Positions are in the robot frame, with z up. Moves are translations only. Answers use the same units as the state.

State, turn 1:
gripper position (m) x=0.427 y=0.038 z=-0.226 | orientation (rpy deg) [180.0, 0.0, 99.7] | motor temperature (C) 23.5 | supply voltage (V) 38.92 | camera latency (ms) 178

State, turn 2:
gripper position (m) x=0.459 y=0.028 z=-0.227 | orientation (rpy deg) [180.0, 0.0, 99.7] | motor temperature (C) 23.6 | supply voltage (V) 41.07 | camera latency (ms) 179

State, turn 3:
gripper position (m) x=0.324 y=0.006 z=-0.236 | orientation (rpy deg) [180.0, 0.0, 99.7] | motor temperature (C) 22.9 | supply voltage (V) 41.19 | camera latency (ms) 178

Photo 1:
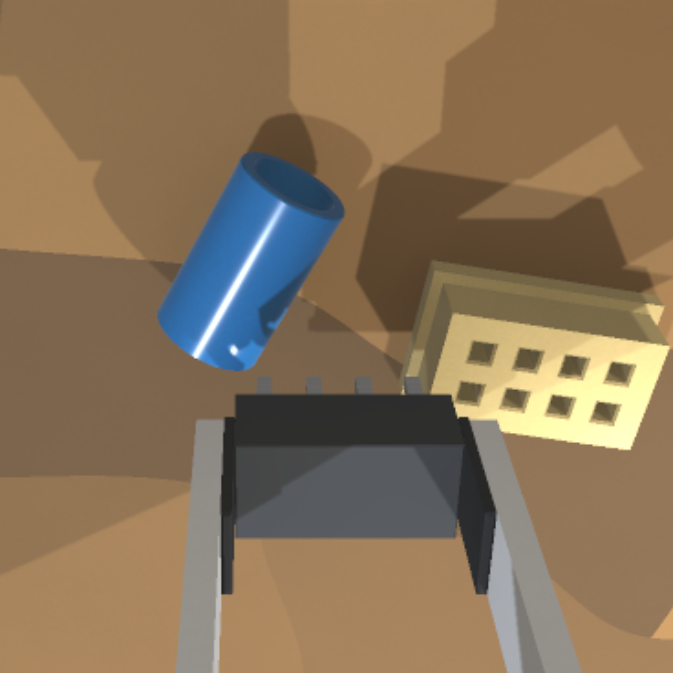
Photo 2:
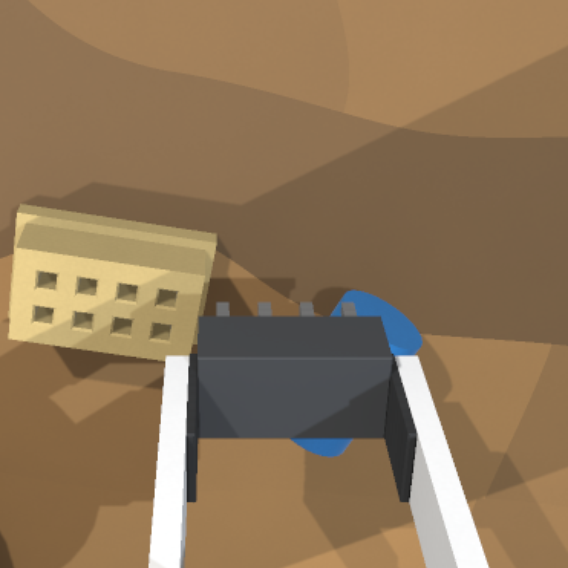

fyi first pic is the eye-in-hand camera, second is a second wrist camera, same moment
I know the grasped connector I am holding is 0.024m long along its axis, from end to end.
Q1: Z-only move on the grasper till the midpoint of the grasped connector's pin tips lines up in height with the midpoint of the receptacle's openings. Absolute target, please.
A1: x=0.324 y=0.006 z=-0.243
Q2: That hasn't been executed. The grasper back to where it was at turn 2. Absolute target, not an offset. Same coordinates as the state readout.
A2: x=0.459 y=0.028 z=-0.227
